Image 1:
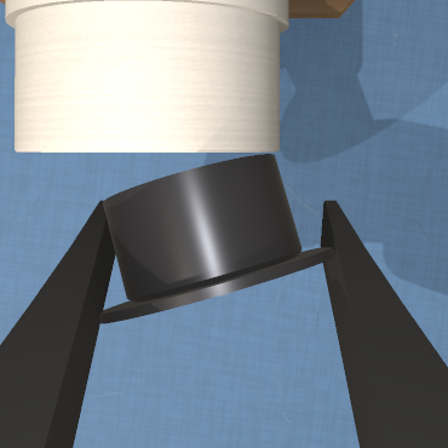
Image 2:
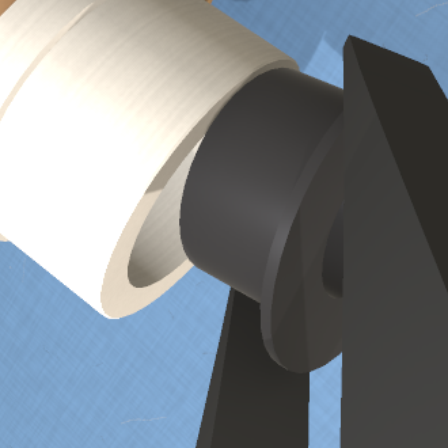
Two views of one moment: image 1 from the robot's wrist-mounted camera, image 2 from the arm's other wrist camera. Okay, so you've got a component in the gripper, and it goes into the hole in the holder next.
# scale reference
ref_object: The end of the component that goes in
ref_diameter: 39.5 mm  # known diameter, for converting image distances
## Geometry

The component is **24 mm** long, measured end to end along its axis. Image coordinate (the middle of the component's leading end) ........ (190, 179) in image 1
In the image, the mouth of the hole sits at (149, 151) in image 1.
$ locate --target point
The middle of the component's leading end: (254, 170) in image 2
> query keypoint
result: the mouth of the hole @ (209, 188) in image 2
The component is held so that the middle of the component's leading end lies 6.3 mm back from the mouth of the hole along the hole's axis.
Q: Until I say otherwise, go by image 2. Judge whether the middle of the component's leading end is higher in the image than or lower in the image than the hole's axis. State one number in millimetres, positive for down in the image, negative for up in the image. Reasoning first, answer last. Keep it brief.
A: Leading end at (254, 170), hole at (209, 188)
Gap along the axis ≈ 6.3 mm
Pushed straight in, it lands at (227, 151)
Its miss has a component of 40.6 px up in the image
Scale that way ≈ 5.48 px/mm
Offset = 40.6 / 5.48 = 7.4 mm
Final answer: -7.4
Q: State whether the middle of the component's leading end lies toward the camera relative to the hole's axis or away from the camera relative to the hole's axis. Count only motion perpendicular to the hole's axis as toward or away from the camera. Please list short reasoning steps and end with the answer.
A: Image 2: leading end at (254, 170), hole at (209, 188)
Image 1: leading end at (190, 179), hole at (149, 151)
Let g be the gap along the axis, d the offset away from image 2's camera, and s the offset downward in image 2
s ≈ -7.4 mm
In image 2 it looks 4.6 mm out along the axis: 0.96 g + 0.28 d + 0.01 s = 4.6
In image 1 it looks 8.9 mm across the axis (right is positive): -0.5 d - 0.87 s = 8.9
Solving: g = 6.3 mm, d = -4.9 mm
Final answer: toward
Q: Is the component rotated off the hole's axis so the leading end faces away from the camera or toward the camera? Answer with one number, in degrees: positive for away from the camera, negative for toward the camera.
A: 15
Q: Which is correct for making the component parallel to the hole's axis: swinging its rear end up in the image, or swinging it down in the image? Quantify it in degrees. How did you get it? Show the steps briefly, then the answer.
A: Leading end at (254, 170)
10 mm back along its center line: (298, 191)
If it were straight, that would be at (298, 201)
The difference has a component of 8.0 px up in the image
At about 5.68 px/mm, that's 8.0 / 5.68 = 1.4 mm
Its rear end leans asin(1.4 / 10) = 8° that way, so its leading end points down in the image
Final answer: down, 8 degrees
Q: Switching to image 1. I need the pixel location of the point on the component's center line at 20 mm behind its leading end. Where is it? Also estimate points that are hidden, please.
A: (213, 267)
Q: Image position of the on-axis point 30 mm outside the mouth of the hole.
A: (149, 286)
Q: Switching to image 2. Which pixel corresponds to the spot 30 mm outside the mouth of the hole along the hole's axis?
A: (339, 283)
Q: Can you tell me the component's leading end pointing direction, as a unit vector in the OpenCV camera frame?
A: [-0.83, -0.31, 0.46]
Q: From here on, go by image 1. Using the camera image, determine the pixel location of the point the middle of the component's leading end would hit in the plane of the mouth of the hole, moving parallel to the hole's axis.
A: (190, 151)
